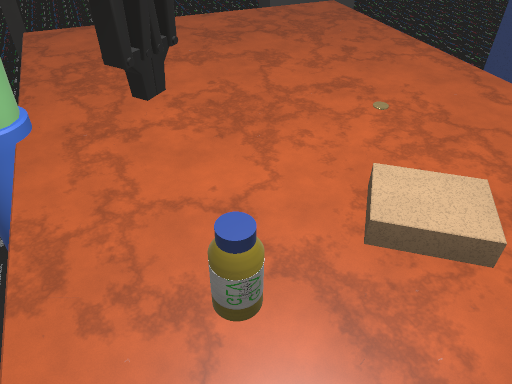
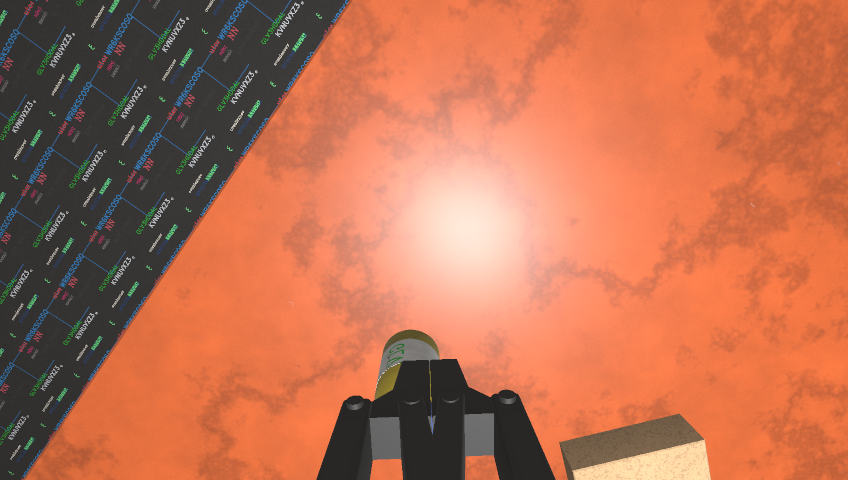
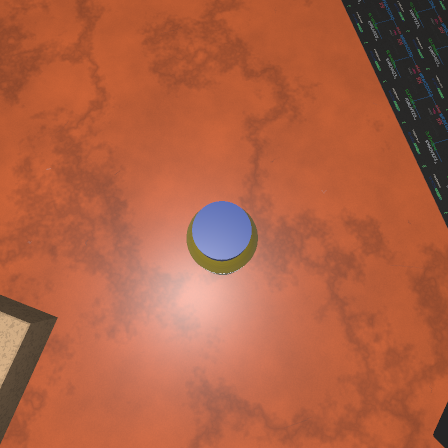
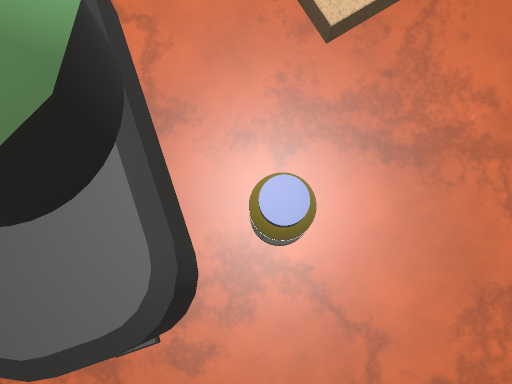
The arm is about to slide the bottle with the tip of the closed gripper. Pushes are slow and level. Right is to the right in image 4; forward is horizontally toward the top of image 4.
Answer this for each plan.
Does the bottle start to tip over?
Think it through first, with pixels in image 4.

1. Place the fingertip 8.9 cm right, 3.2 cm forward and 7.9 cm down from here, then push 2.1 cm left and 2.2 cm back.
Center of mass: (281, 210)
Path: (321, 162) to (283, 201)
The push is 7.4 cm up, and the edge of the base is 2.0 cm past the center of mass.
Tipping takes table friction over about 0.3, and most tables have more.
Answer: Yes
